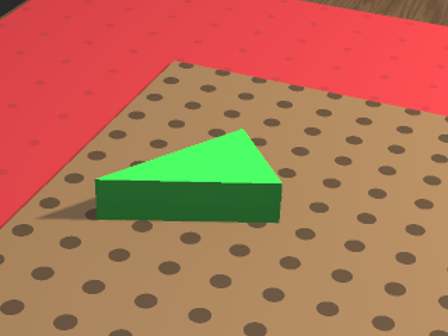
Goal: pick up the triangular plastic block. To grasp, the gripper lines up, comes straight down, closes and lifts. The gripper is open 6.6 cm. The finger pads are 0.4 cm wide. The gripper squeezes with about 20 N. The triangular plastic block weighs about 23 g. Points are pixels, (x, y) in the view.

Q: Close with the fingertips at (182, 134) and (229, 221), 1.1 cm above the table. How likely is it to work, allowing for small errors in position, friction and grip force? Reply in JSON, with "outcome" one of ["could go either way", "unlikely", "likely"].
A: {"outcome": "likely"}
